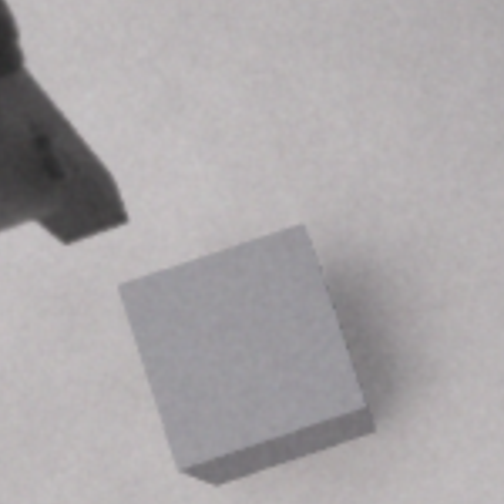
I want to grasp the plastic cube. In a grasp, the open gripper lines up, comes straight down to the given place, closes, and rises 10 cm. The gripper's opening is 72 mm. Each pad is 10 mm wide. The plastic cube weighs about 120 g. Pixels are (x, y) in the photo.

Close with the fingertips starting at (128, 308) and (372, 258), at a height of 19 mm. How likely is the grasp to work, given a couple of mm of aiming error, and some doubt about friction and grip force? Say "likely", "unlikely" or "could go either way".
could go either way
